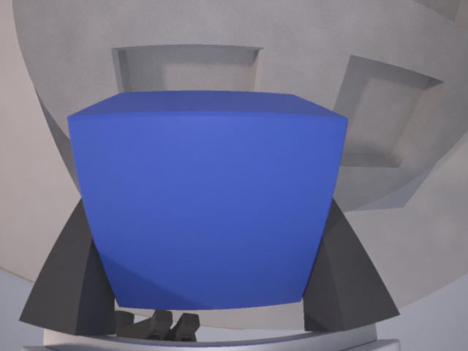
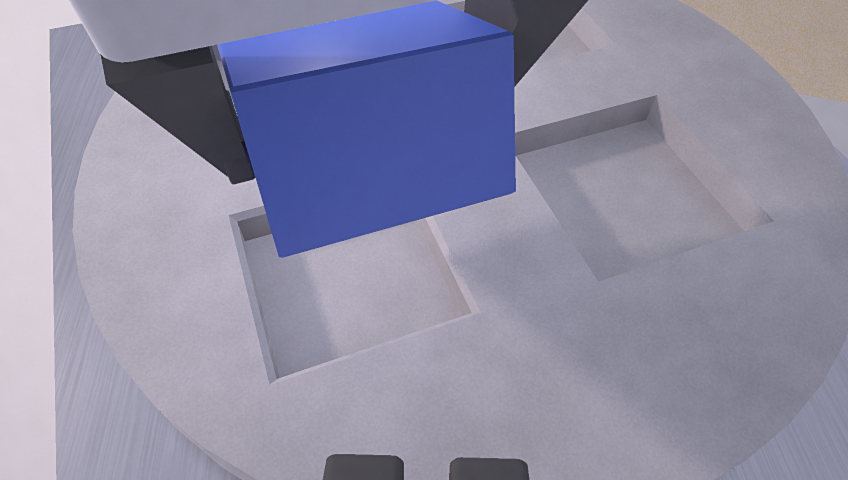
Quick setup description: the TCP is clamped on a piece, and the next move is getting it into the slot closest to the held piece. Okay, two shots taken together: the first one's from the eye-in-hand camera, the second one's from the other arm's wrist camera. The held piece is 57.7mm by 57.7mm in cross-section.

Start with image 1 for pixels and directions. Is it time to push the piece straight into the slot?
Not yet. Tilt the piece's rear end 21° farther from the camera, pivoting on its leading end. Move the piece 9.4 mm left. Then guide it straight in.
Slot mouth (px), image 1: (187, 110)
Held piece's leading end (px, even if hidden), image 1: (206, 171)
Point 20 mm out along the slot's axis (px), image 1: (184, 136)
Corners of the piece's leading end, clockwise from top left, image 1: (123, 94), (289, 96), (272, 230), (140, 232)
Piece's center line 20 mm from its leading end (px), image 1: (207, 199)
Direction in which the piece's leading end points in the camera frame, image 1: [-0.11, -0.42, 0.90]
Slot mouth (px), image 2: (348, 261)
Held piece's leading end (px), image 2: (370, 176)
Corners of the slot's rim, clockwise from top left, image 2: (235, 217), (404, 172), (472, 309), (275, 376)
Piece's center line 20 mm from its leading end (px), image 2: (358, 104)
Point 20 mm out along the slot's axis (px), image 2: (341, 223)
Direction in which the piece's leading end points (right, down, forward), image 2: [0.10, 0.83, 0.55]
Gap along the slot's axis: 38.5 mm
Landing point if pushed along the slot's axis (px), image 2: (377, 257)
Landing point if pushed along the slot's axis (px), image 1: (207, 113)

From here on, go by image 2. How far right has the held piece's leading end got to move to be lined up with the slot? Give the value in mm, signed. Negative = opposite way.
-9.5

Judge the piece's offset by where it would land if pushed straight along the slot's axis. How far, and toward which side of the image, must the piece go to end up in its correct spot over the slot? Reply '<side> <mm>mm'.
left 9.5mm
